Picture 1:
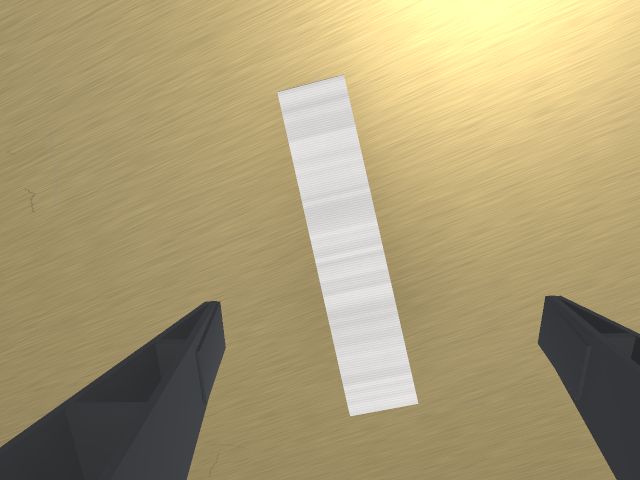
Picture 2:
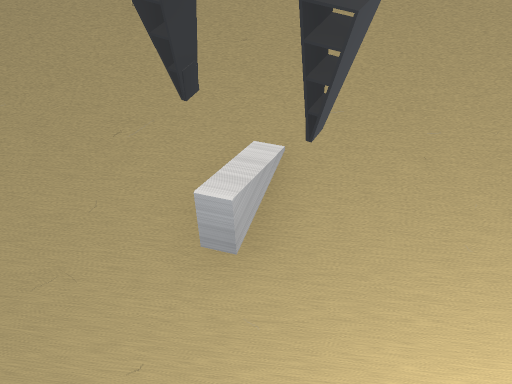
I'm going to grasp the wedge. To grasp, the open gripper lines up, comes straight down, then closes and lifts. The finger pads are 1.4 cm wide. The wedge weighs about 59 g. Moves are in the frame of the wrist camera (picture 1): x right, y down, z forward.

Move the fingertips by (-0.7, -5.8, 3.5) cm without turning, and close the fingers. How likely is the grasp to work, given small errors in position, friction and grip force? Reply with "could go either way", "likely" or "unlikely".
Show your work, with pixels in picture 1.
Open fingertips: (222, 134) and (471, 127)
Their height above the table: 1.7 cm
Way in: clear.
Between the pads: nothing. They close 0.4 cm short of it.
Answer: unlikely
